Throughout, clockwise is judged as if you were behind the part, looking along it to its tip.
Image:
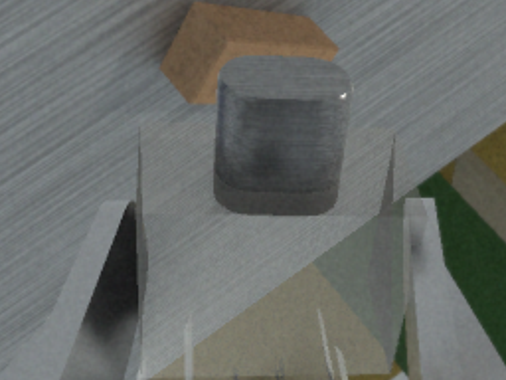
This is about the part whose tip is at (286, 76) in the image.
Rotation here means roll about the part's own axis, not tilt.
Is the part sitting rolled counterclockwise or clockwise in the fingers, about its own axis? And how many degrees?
clockwise, 9°
